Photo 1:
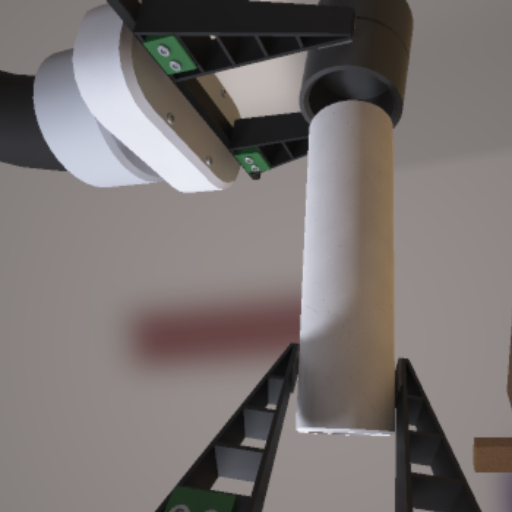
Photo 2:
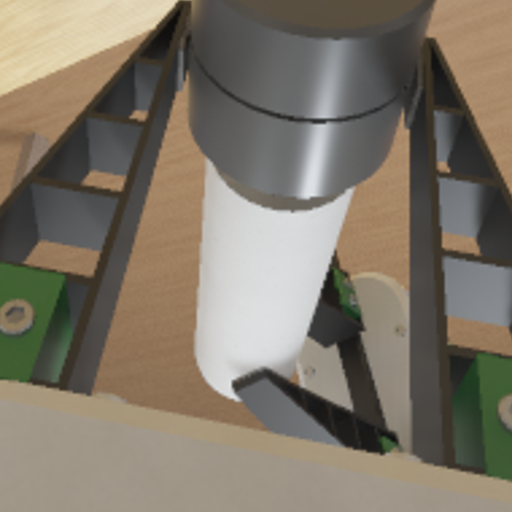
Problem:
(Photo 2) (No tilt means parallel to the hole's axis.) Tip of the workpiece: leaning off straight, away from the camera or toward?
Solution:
Toward
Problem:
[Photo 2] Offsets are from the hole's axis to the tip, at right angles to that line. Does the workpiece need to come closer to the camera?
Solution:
Yes.
